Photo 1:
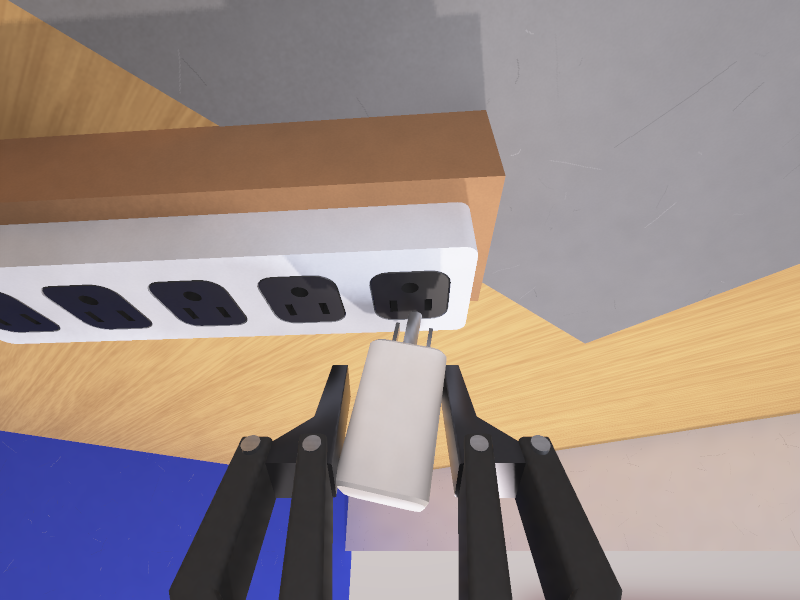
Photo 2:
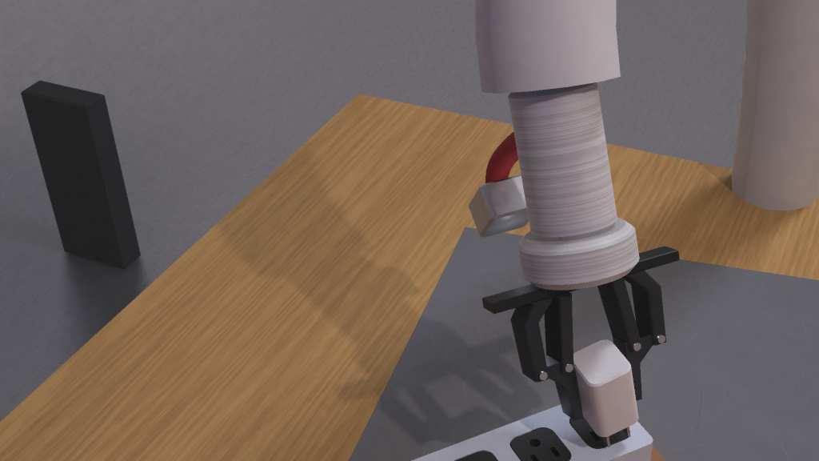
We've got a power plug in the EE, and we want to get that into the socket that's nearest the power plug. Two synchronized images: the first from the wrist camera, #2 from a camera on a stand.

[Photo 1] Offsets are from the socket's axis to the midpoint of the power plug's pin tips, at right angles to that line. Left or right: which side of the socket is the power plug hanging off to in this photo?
right
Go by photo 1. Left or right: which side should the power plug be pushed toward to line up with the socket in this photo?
left
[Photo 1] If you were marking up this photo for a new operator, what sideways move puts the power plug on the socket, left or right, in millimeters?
Left, 1 mm
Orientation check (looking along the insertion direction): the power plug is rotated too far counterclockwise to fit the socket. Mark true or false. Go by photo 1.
False
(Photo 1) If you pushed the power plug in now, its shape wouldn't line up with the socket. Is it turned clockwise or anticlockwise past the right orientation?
It's turned clockwise past it.
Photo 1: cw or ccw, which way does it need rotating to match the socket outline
ccw
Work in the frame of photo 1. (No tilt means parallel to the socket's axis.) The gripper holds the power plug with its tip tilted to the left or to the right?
The tip is tilted to the right.
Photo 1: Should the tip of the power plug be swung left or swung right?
It should be swung left.
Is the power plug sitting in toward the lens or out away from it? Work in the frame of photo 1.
out
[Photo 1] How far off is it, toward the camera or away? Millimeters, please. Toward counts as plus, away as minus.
-10 mm
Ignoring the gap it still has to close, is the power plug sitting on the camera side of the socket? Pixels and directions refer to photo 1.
No
